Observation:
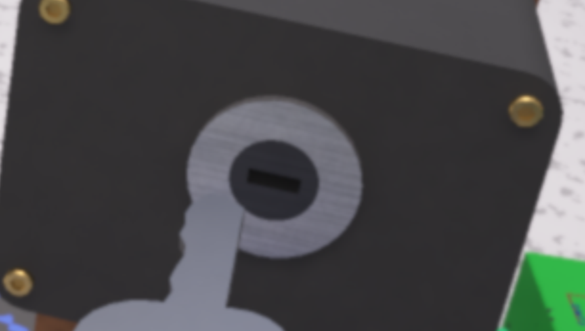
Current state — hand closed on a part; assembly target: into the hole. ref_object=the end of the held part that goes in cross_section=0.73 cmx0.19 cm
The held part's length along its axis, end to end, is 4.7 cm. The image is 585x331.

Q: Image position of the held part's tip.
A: (216, 200)
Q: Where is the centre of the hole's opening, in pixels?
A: (273, 181)
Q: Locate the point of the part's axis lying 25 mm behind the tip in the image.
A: (189, 316)
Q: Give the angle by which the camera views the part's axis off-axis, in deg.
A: 29.8 degrees
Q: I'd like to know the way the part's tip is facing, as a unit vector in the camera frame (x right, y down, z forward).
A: [0.11, -0.37, 0.92]
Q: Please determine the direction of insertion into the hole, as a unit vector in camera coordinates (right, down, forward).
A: [0.14, -0.36, 0.92]
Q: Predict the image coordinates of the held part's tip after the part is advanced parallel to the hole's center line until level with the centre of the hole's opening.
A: (243, 111)
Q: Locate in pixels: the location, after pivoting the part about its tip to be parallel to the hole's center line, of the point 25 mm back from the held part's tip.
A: (181, 314)
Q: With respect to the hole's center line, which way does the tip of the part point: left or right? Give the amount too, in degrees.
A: Left, 2.0 degrees
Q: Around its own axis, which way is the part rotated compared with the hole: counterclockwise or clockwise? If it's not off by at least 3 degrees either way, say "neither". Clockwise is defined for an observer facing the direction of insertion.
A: Counterclockwise
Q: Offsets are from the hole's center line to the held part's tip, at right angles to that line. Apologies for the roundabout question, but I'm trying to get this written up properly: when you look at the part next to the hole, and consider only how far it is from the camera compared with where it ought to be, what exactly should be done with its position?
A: Move it farther from the camera
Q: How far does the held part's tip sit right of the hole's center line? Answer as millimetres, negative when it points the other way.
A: -6.7
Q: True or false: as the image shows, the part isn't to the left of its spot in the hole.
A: False
